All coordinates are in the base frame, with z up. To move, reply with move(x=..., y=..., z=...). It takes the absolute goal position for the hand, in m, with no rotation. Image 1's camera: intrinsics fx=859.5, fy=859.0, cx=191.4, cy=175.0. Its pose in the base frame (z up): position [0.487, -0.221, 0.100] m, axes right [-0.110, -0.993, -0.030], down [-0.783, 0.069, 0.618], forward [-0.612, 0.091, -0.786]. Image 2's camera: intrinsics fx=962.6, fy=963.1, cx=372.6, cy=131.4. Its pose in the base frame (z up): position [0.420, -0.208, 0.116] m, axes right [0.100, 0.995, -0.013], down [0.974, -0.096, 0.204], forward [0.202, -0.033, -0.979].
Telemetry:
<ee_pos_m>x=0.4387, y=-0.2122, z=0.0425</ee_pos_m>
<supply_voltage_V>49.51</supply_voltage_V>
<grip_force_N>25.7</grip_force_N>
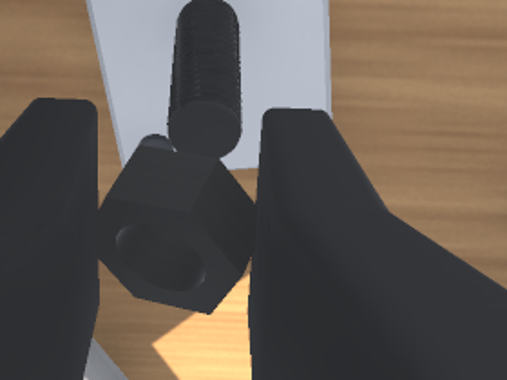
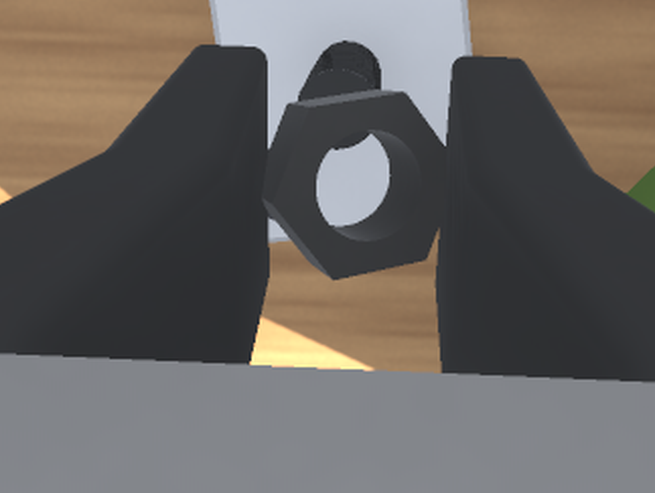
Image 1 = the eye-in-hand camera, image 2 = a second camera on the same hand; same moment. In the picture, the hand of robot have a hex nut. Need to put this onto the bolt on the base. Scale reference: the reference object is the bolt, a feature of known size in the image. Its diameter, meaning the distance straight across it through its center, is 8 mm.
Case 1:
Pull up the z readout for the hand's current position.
0.0425 m

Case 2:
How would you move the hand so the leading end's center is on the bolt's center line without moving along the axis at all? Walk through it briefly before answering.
Now at x=0.4387, y=-0.2122, z=0.0425
Move by x=-0.0027, y=-0.0007, z=0.0000
x: 0.4387 - 0.0027 = 0.4360
y: -0.2122 - 0.0007 = -0.2129
z: 0.0425 + 0.0000 = 0.0425
Final answer: move(x=0.4360, y=-0.2129, z=0.0425)
